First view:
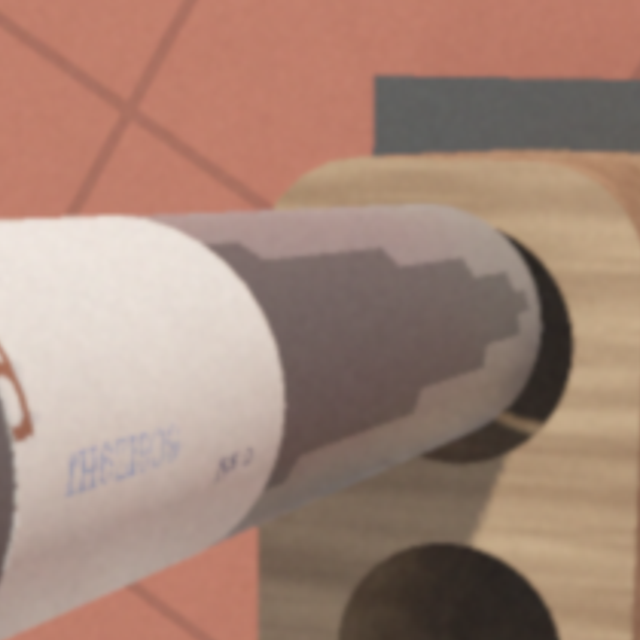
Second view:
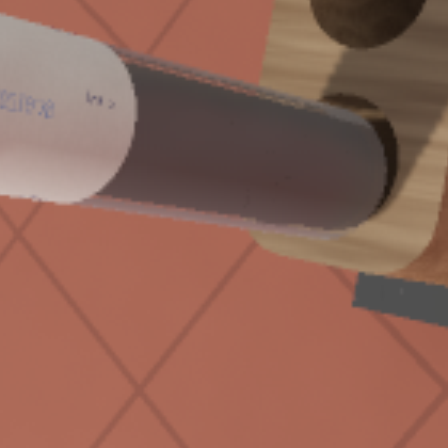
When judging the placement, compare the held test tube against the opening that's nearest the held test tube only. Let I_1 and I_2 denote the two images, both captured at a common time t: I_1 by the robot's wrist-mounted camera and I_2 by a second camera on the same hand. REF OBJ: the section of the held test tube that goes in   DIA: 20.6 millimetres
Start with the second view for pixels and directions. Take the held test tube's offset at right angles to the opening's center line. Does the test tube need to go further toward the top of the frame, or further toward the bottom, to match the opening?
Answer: Further toward the top
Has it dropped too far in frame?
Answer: Yes
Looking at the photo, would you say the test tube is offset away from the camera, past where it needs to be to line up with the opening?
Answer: No
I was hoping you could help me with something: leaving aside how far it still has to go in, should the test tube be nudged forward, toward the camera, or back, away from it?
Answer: back
